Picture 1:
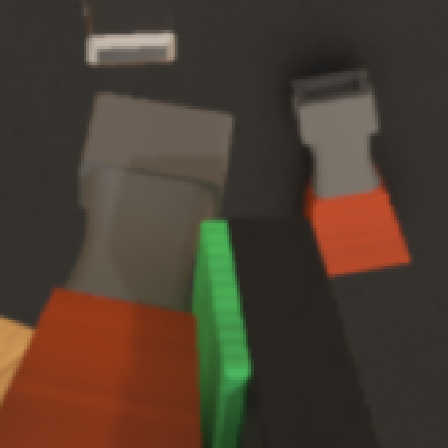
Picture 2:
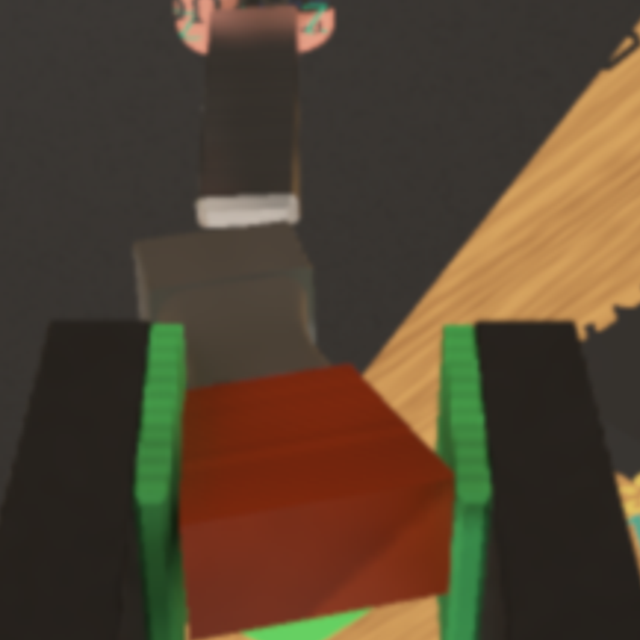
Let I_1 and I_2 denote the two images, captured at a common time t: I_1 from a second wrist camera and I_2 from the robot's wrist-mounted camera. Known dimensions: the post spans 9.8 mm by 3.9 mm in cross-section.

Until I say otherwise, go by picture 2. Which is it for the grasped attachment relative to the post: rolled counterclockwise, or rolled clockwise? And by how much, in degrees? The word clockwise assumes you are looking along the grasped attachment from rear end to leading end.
Clockwise, 3 degrees
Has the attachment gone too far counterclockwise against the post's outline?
No
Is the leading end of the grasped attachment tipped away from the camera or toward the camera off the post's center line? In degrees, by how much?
Away, 16 degrees
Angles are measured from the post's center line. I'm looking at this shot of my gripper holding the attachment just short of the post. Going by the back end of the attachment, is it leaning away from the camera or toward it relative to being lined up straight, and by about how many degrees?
Toward the camera, 16°
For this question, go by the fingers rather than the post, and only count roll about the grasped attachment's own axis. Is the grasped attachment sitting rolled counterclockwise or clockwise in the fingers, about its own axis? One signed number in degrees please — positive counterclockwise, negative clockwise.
2
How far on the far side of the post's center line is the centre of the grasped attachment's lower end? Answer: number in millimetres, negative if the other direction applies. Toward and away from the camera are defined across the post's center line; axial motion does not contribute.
-2.4
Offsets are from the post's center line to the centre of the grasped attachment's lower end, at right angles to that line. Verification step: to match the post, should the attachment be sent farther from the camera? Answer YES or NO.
YES
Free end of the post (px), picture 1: x=132, y=54
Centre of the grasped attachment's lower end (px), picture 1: x=163, y=126
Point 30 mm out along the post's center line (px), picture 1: x=155, y=238
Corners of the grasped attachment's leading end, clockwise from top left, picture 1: x=97, y=89, x=233, y=112, x=227, y=161, x=95, y=139
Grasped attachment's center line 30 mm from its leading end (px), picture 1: x=112, y=378
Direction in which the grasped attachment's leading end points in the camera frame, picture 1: [0.23, -0.70, 0.68]
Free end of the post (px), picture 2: x=247, y=218
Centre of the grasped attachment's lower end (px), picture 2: x=214, y=269
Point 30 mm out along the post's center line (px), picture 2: x=238, y=466
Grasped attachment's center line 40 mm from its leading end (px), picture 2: x=316, y=539
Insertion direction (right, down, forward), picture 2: [0.00, -0.65, 0.76]
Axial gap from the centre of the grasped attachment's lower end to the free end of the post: 9.5 mm
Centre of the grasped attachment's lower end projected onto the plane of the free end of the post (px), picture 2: x=218, y=198
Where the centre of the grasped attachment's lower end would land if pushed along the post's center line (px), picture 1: x=155, y=73
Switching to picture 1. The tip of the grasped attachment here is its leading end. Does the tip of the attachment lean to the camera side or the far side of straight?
It leans to the camera side, by 13°.
